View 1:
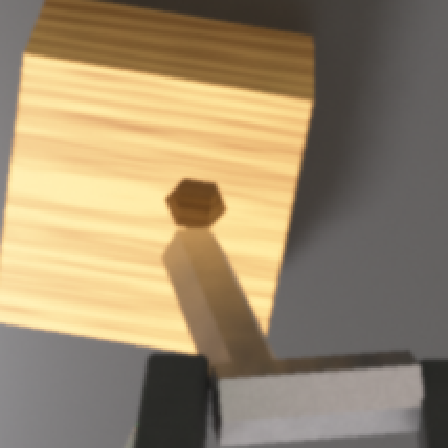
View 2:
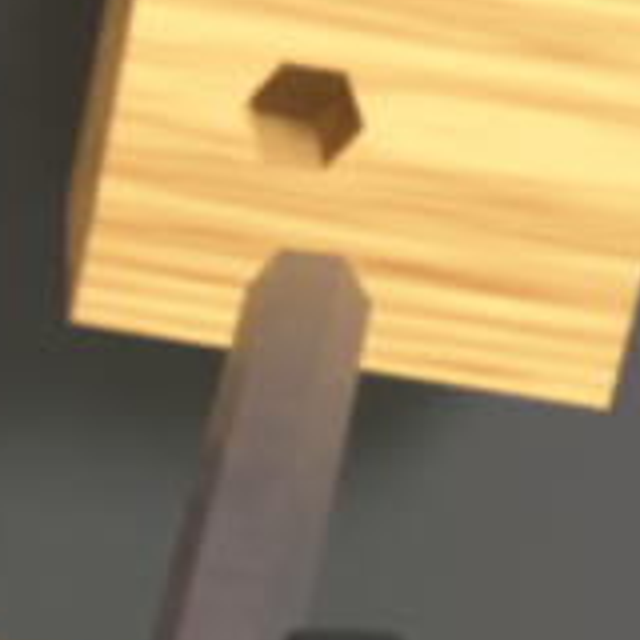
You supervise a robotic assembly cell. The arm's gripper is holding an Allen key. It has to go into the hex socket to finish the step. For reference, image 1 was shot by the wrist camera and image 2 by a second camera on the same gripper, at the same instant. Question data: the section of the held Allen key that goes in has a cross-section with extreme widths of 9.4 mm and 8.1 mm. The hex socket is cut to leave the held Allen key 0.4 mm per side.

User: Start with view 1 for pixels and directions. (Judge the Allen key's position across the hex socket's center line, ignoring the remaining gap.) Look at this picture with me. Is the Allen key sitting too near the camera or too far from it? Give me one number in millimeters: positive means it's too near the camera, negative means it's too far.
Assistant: +4.6 mm
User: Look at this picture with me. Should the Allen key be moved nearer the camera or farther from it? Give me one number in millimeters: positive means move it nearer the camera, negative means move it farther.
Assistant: -4.6 mm
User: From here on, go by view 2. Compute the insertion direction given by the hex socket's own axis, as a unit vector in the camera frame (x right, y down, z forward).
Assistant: [0.05, -0.37, 0.93]
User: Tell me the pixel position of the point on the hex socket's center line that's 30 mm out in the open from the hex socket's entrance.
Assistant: [334, 270]
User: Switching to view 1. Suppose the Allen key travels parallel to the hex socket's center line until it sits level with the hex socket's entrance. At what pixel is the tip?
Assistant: [202, 179]
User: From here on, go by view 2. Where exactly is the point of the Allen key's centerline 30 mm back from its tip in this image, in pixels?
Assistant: [248, 547]
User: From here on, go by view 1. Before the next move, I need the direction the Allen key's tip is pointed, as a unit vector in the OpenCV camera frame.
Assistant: [-0.14, -0.24, 0.96]
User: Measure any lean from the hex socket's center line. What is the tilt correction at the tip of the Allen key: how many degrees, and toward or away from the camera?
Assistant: 12° toward the camera
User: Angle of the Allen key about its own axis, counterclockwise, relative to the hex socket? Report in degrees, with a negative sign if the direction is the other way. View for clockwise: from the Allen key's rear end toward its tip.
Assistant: 9
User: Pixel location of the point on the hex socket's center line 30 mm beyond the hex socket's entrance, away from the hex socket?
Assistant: [183, 303]
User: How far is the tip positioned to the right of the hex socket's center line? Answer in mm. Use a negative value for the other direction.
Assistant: 0.5
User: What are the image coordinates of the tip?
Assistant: [192, 254]
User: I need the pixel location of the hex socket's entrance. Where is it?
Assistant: [195, 204]
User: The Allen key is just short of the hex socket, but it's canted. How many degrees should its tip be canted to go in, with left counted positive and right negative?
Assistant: -10°
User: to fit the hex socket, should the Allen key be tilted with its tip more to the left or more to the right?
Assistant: right
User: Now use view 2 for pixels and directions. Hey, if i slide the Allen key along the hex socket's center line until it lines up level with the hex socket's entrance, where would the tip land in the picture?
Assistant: [287, 169]
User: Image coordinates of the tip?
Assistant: [309, 291]
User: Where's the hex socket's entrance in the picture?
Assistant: [303, 117]
